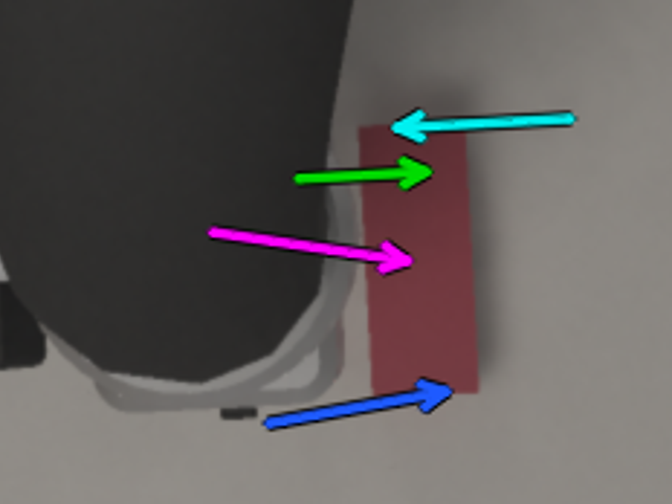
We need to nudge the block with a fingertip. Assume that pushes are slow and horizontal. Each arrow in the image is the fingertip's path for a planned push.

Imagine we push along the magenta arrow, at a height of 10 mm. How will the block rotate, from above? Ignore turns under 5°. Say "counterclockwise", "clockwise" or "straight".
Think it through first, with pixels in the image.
The push goes from (212, 232) to (406, 260).
In the image, it goes mostly right.
The center of mass is at (418, 259).
The push's line passes through the center of mass.
Pushing right, through the center of mass, slides it with almost no turn.
Answer: straight
